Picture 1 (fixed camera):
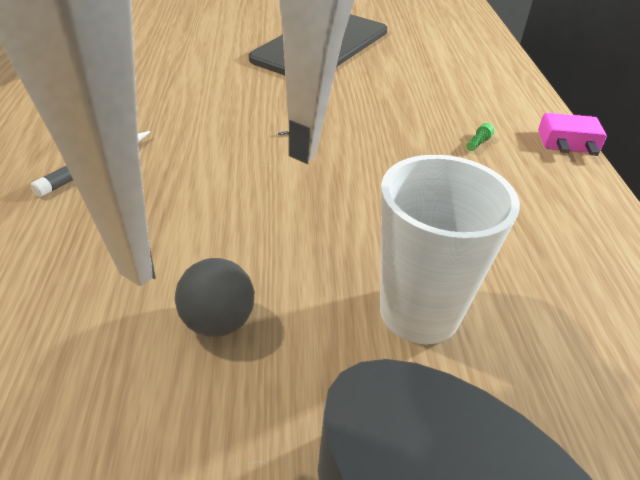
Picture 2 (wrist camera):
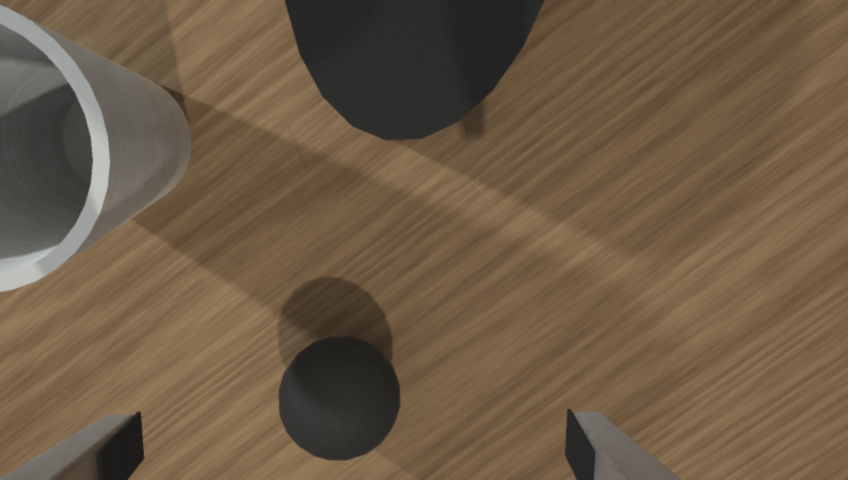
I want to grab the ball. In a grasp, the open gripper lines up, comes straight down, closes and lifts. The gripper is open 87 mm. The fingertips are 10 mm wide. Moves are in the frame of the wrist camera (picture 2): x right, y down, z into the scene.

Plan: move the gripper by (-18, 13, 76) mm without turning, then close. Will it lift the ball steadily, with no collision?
Yes.

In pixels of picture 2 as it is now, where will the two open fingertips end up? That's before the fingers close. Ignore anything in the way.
(189, 403) and (459, 402)

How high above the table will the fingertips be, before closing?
23 mm
